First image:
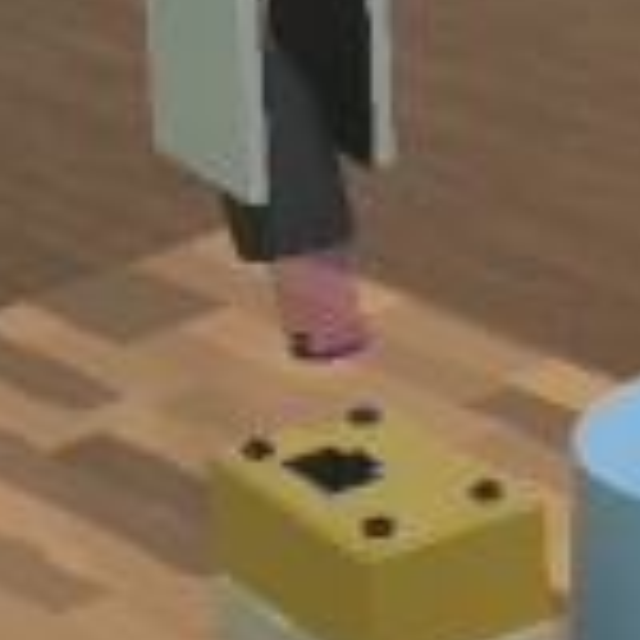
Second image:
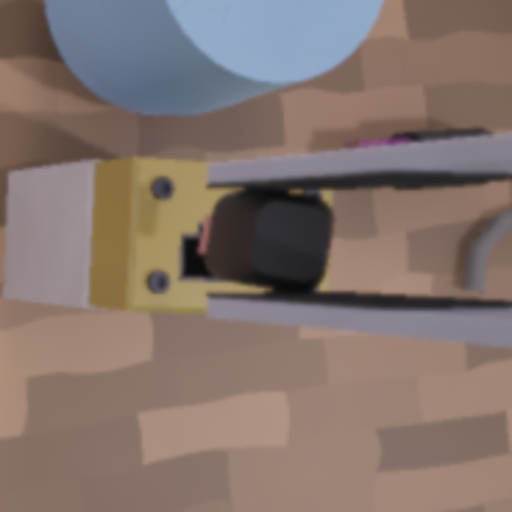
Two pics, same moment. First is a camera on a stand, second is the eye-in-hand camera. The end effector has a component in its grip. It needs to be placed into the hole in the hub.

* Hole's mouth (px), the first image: [331, 470]
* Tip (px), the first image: [328, 354]
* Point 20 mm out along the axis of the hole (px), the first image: [319, 336]
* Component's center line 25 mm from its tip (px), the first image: [278, 176]
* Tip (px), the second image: [234, 239]
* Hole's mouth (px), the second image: [212, 258]
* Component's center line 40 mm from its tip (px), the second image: [288, 240]
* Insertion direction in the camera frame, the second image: [-0.29, 0.00, 0.96]
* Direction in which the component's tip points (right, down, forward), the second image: [0.03, -0.01, 1.00]
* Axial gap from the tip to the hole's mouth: 15 mm
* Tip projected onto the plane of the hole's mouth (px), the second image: [194, 239]
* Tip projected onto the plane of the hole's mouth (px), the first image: [337, 453]
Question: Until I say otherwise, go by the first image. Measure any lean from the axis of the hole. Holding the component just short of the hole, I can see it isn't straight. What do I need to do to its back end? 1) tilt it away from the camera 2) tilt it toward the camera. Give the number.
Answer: 2
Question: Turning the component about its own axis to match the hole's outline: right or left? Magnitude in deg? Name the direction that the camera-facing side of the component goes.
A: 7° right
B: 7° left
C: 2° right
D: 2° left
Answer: A
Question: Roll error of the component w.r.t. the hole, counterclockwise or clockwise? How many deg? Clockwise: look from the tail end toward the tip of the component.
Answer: Clockwise, 7°
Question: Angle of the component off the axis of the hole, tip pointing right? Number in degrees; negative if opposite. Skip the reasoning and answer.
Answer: 10
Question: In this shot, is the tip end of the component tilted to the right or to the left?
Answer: It's tilted to the right.
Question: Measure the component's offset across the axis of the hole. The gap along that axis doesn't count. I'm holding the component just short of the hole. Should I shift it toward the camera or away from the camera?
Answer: I should shift it toward the camera.
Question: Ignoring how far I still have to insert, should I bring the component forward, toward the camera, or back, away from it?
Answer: I should bring it forward.
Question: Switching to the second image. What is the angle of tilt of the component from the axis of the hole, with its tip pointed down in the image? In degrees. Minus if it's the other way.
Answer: -1
